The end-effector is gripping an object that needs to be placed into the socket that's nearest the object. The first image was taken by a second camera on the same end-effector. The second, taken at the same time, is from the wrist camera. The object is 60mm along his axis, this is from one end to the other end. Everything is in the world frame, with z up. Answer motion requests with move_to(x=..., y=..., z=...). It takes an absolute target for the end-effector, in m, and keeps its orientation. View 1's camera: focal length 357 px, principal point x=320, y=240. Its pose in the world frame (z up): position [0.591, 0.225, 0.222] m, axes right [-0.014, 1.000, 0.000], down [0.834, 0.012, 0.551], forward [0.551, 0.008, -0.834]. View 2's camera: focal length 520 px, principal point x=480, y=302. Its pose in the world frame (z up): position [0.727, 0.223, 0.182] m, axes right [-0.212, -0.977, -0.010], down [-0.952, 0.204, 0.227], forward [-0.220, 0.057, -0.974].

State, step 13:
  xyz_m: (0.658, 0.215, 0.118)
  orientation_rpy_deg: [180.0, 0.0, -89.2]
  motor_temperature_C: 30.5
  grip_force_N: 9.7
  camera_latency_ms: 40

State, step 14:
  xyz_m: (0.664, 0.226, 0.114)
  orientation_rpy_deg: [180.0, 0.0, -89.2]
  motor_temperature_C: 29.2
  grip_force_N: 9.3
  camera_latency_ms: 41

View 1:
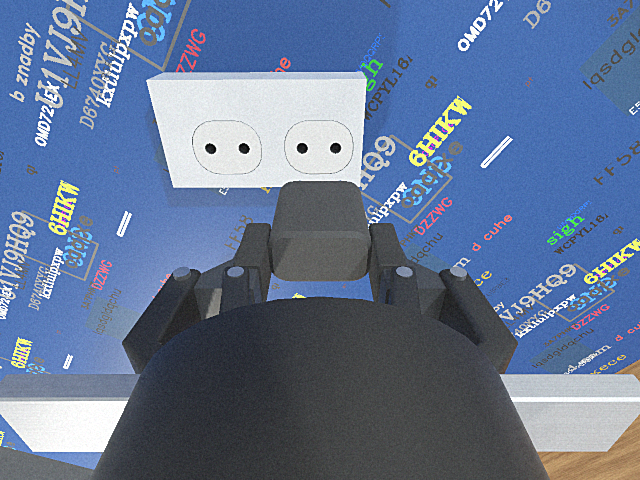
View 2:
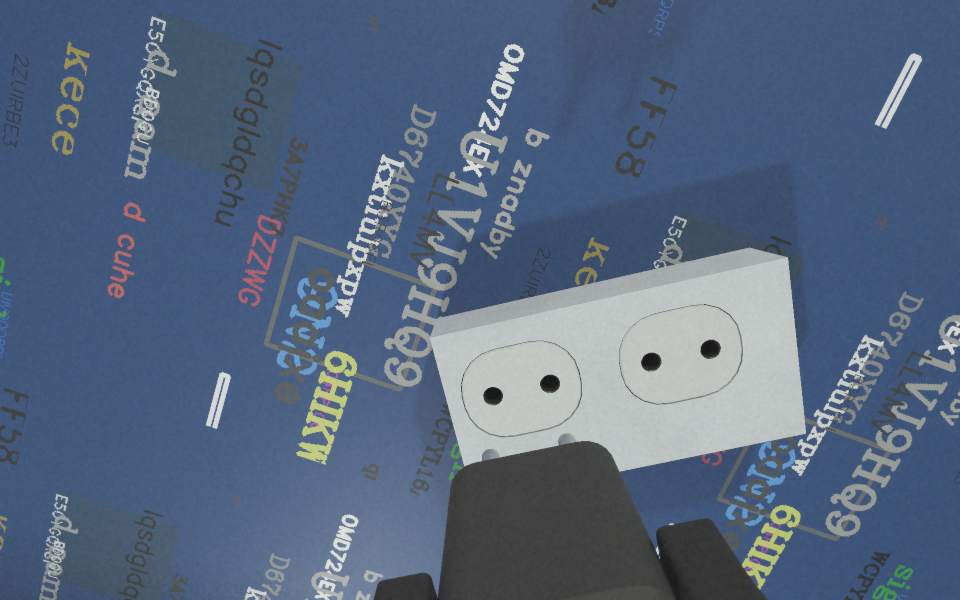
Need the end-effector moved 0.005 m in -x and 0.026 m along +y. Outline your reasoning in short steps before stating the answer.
Now at (0.664, 0.226, 0.114)
Move by (-0.005, 0.026, 0.000)
x: 0.664 - 0.005 = 0.659
y: 0.226 + 0.026 = 0.252
z: 0.114 + 0.000 = 0.114
=> move_to(x=0.659, y=0.252, z=0.114)
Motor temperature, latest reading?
29.2 C
